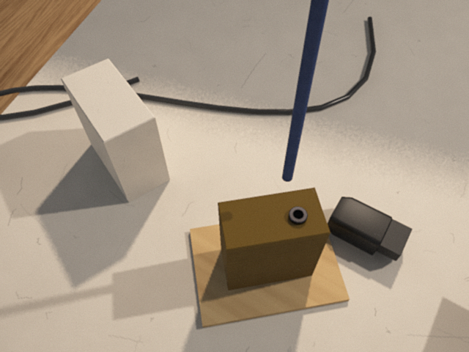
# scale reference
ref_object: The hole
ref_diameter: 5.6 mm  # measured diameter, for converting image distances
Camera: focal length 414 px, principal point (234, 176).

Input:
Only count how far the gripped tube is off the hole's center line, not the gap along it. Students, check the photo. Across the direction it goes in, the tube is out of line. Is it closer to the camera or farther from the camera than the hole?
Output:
Farther
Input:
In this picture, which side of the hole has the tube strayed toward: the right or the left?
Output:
It has strayed toward the left.
